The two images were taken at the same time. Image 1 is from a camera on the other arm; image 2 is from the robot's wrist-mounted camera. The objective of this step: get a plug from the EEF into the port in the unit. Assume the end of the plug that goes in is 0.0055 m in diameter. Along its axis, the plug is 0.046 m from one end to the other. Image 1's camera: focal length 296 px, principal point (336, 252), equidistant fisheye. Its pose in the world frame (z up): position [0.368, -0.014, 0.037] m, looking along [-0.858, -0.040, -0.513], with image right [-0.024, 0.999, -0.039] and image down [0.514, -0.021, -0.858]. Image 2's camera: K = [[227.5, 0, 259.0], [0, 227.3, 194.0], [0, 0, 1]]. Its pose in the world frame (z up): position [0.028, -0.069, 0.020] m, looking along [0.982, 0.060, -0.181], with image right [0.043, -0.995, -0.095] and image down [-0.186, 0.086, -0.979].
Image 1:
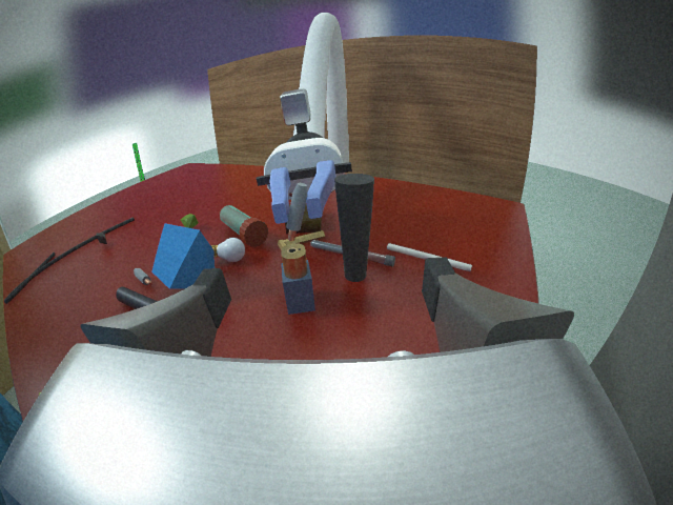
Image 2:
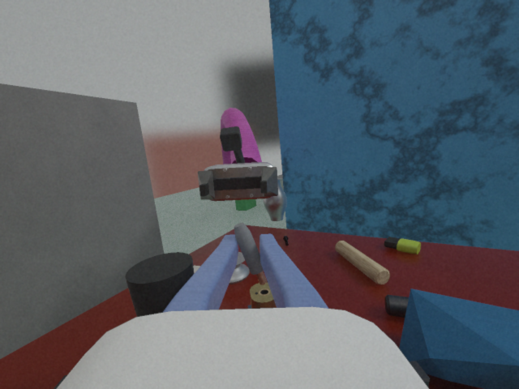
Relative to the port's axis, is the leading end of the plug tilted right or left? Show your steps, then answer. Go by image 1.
Leading end at (291, 240)
30 mm back along its center line: (298, 204)
If it were straight, that would be at (286, 203)
The difference has a component of 11.2 px right
At about 1.38 px/mm, that's 11.2 / 1.38 = 8.1 mm
Its back end leans asin(8.1 / 30) = 16° that way, so its leading end points left
Final answer: left
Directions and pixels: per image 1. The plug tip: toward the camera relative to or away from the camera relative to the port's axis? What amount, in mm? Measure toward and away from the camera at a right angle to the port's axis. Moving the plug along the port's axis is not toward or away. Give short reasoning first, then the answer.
Image 1: leading end at (291, 240), port at (292, 250)
Image 2: leading end at (263, 283), port at (264, 292)
Let g be the gap along the axis, d the offset away from image 1's camera, and s the offset to the right in image 1
s ≈ 0.2 mm
In image 1 it looks 8.0 mm out along the axis: 0.87 g + 0.5 d = 8.0
In image 2 it looks 5.7 mm out along the axis: 0.83 g - 0.55 d - 0.08 s = 5.7
Solving: g = 8.1 mm, d = 1.9 mm
Final answer: 1.9 mm away
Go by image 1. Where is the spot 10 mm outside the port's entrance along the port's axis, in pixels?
(290, 239)
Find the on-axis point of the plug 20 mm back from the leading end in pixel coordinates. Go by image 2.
(253, 258)
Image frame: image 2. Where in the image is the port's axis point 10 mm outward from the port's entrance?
(263, 279)
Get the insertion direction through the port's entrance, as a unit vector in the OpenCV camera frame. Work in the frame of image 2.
[0.10, 0.98, 0.18]
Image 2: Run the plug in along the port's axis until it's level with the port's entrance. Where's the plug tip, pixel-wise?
(264, 293)
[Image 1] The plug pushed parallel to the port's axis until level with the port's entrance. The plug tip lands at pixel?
(292, 249)
